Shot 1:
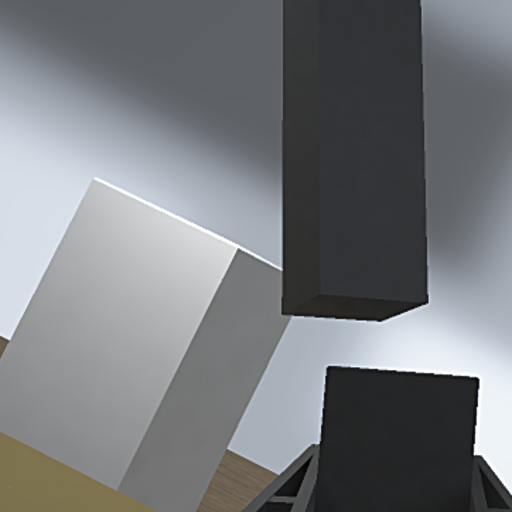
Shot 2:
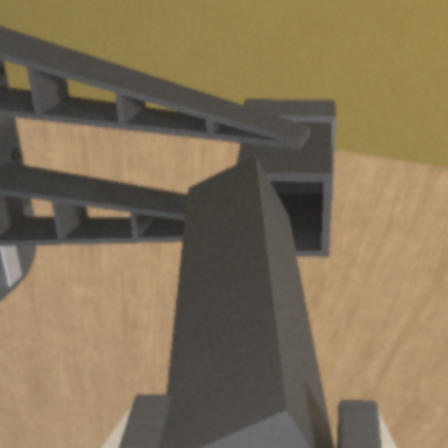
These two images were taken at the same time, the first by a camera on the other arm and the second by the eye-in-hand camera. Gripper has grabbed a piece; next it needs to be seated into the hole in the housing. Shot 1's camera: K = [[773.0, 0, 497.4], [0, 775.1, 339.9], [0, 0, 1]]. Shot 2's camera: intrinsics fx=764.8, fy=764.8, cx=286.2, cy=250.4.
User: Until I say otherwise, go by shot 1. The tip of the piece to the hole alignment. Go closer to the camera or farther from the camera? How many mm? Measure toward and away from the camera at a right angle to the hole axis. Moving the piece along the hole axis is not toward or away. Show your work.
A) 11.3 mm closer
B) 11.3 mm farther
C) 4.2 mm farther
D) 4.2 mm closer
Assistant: Shot 1: tip at [353, 309], hole at [404, 371]
Shot 2: tip at [239, 202], hole at [283, 216]
Let g be the gap along the axis, d the offset away from shot 1's camera, and s the offset to the right in shot 1
s ≈ -10.6 mm
In shot 1 it looks 10.6 mm out along the axis: 1.0 g = 10.6
In shot 2 it looks -12.4 mm across the axis (right is positive): 0.99 d + 0.11 s = -12.4
Solving: g = 10.6 mm, d = -11.3 mm
So: B
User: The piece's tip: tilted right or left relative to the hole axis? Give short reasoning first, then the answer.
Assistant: Tip at [353, 309]
50 mm back along its center line: [351, 56]
If it were straight, that would be at [376, 44]
The difference has a component of 25.8 px left
At about 5.34 px/mm, that's 25.8 / 5.34 = 4.8 mm
Its back end leans asin(4.8 / 50) = 6° that way, so its tip points right
So: right
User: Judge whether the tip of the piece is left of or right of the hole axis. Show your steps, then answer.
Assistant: Tip at [353, 309], hole at [404, 371]
Gap along the axis ≈ 10.7 mm
Pushed straight in, it lands at [348, 367]
Its miss has a component of 55.6 px left
Scale that way ≈ 5.26 px/mm
Offset = 55.6 / 5.26 = 10.6 mm
So: left
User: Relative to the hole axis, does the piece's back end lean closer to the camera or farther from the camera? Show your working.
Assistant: Tip at [353, 309]
50 mm back along its center line: [351, 56]
If it were straight, that would be at [376, 44]
The difference has a component of 12.5 px farther from the camera
At about 2.12 px/mm, that's 12.5 / 2.12 = 5.9 mm
Its back end leans asin(5.9 / 50) = 7° that way, so its tip points closer to the camera
So: farther
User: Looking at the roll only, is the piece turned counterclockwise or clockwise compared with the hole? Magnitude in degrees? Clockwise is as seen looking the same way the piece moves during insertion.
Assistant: counterclockwise, 26°
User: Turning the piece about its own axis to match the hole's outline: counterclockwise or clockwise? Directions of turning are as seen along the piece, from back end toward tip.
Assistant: clockwise
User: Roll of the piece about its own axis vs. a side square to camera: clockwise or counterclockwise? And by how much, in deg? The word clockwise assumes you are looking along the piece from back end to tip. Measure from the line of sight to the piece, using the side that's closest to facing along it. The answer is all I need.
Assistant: counterclockwise, 23°
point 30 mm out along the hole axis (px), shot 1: [416, 222]
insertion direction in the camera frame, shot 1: [-0.08, 1.00, -0.05]
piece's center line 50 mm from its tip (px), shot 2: [244, 291]
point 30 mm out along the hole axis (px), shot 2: [278, 273]
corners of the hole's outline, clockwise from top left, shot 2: [242, 180], [323, 181], [321, 251], [244, 249]
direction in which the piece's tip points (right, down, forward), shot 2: [-0.08, -0.44, 0.90]
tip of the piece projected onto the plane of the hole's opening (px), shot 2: [242, 184]
